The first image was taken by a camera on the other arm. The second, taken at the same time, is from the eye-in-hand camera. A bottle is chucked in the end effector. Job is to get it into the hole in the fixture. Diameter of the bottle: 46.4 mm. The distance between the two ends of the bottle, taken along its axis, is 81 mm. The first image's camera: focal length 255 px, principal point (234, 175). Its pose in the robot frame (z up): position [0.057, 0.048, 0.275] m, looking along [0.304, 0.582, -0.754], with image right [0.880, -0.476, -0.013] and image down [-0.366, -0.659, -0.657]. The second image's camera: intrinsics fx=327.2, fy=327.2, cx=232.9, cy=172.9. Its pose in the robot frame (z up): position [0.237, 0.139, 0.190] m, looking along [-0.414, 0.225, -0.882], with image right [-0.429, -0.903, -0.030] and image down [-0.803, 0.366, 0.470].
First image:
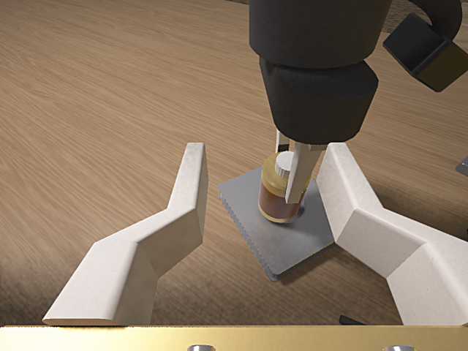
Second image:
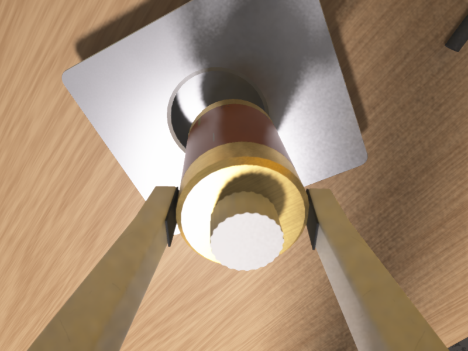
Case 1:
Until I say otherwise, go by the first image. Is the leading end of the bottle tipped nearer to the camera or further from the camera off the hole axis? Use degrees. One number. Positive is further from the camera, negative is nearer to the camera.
5
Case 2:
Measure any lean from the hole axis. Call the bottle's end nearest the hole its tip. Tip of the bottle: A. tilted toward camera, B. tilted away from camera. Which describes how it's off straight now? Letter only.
B
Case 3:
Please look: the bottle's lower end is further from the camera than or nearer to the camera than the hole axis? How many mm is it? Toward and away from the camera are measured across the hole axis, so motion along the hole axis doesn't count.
Nearer, 10.5 mm
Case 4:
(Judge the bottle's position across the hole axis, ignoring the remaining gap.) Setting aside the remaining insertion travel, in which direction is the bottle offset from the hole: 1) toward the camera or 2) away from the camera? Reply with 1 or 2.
1
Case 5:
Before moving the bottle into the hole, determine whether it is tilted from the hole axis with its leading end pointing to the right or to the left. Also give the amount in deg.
Left, 1°
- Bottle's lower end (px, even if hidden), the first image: (278, 204)
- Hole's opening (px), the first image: (283, 203)
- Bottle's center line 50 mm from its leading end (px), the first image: (284, 180)
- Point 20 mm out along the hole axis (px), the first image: (285, 193)
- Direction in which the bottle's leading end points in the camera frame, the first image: [0.02, 0.59, 0.81]
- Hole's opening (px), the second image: (217, 120)
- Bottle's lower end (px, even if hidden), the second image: (232, 141)
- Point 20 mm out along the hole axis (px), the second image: (214, 133)
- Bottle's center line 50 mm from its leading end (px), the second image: (239, 191)
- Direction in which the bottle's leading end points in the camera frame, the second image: [-0.06, -0.48, 0.88]
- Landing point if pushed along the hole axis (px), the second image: (232, 135)
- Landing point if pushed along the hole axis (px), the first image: (277, 209)
